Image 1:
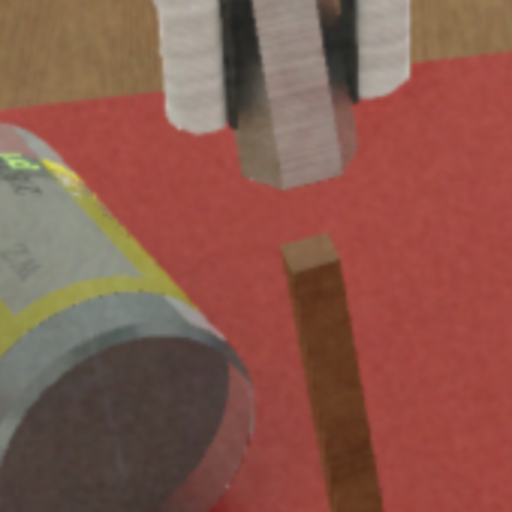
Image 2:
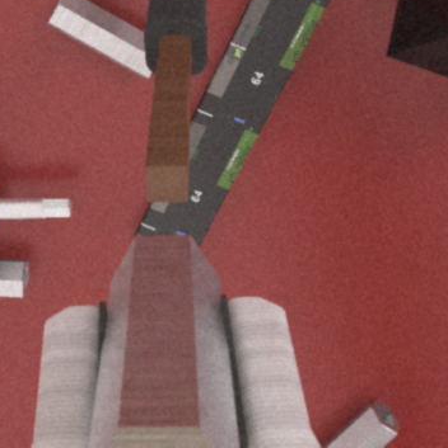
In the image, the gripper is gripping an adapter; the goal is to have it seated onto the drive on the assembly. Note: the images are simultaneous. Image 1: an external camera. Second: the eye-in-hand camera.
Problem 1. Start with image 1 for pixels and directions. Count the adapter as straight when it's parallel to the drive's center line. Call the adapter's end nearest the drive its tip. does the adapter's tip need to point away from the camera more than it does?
yes
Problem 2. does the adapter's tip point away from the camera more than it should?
no
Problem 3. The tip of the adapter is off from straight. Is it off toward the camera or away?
toward
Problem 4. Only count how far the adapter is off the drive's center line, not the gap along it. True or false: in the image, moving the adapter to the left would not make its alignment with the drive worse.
True
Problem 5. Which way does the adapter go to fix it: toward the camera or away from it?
Away from the camera, 4.2 mm.
